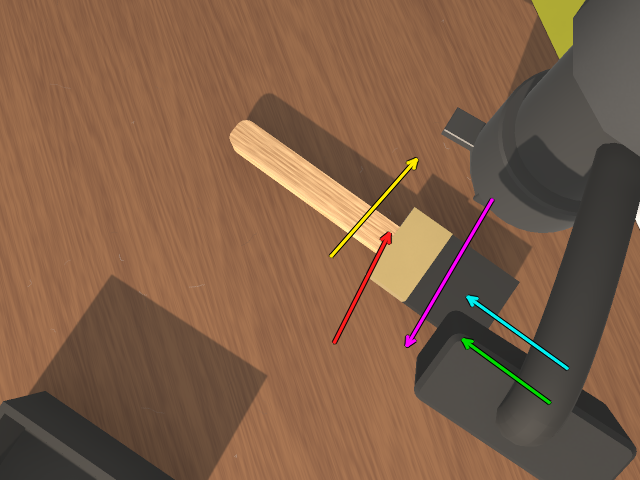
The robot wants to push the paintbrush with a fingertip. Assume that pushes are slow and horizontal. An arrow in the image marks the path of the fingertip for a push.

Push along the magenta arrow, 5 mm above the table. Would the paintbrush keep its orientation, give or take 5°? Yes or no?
No
